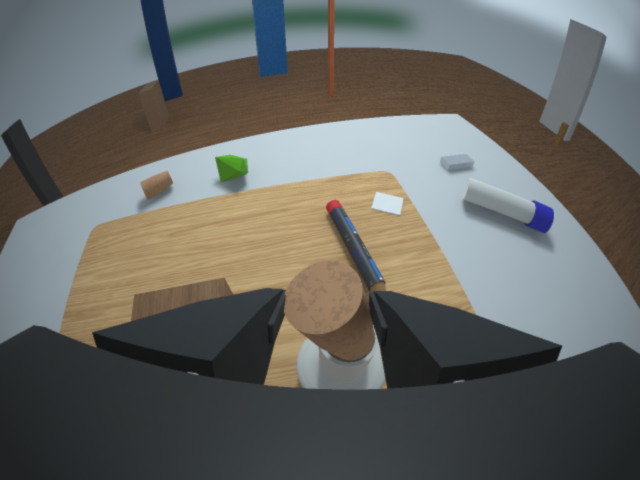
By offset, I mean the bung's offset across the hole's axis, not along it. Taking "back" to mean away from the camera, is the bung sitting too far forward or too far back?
too far forward
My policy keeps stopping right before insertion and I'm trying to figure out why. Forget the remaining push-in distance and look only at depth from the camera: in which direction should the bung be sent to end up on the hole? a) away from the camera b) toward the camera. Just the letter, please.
a
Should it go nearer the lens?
No
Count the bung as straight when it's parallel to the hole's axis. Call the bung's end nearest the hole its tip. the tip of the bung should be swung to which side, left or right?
left
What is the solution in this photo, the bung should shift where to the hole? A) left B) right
A
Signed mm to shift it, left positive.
1.7 mm
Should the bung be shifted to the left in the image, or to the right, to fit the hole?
It should be shifted to the left.
